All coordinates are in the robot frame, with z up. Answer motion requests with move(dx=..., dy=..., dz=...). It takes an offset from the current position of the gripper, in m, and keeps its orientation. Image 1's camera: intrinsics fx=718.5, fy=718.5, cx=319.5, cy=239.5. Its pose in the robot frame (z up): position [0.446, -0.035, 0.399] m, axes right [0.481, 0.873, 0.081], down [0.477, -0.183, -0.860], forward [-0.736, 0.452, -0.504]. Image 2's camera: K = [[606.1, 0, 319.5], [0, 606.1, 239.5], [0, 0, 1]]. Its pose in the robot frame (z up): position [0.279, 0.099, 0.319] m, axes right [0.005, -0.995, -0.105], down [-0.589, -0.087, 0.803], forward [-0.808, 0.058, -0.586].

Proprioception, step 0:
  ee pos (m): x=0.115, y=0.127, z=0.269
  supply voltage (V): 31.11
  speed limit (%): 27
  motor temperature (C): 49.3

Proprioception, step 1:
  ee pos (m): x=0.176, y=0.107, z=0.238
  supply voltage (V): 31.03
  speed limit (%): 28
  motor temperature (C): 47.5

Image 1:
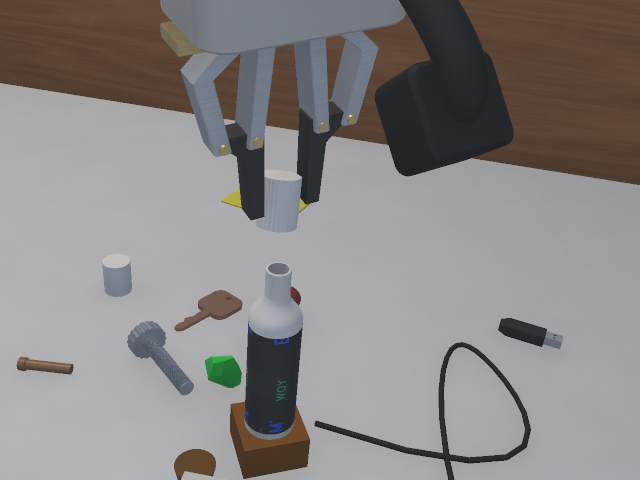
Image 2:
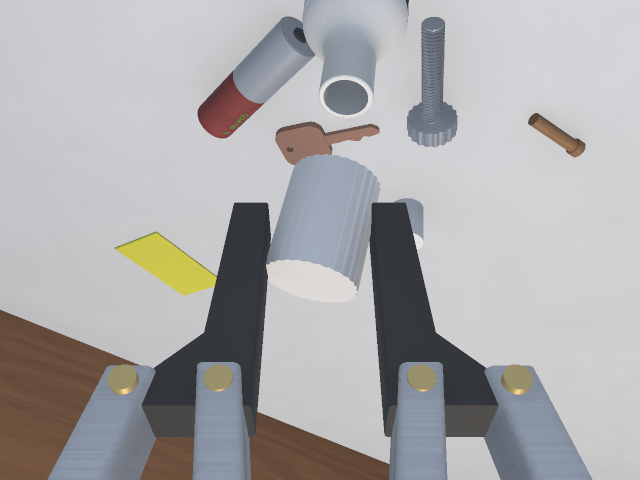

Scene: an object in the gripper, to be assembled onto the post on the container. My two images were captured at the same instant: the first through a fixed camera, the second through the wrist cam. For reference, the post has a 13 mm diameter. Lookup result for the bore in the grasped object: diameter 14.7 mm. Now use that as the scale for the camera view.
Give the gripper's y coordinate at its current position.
0.107 m
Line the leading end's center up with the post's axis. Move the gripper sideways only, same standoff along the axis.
move(dx=0.006, dy=0.000, dz=0.000)
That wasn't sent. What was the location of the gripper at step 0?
x=0.115, y=0.127, z=0.269
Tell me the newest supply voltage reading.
31.03 V
